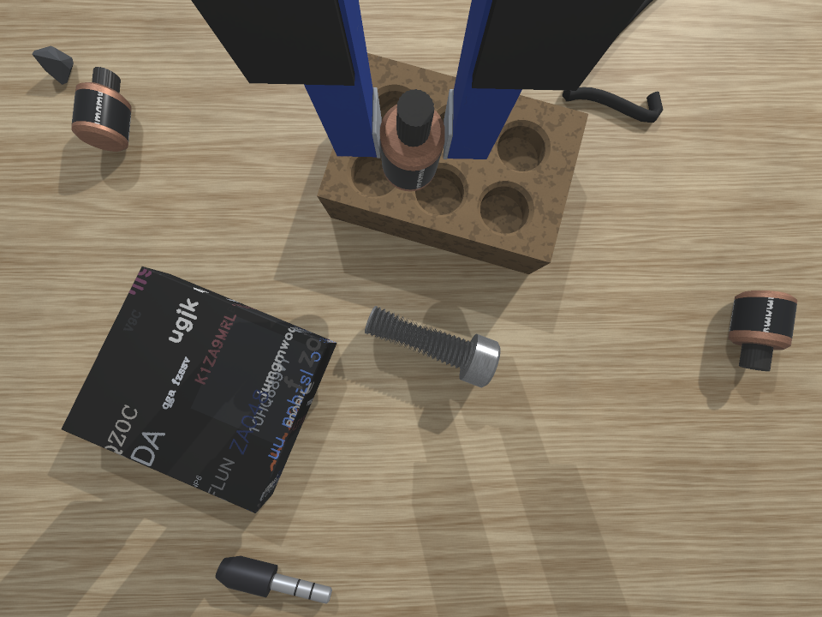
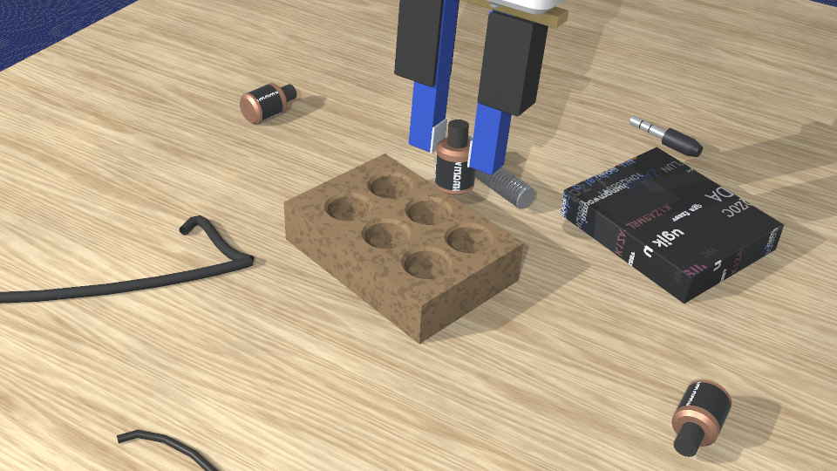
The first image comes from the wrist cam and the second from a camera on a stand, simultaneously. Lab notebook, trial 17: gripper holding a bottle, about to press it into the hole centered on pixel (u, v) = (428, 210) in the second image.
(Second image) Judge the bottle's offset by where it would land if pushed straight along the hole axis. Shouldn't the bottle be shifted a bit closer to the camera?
No
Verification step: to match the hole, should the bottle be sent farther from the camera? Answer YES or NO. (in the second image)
YES
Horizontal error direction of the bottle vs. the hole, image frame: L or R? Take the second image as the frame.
R
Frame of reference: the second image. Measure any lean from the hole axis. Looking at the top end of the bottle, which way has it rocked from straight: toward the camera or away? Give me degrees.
Away from the camera, 5.9°
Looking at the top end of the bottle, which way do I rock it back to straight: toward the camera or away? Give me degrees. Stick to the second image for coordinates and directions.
Toward the camera, 5.9°
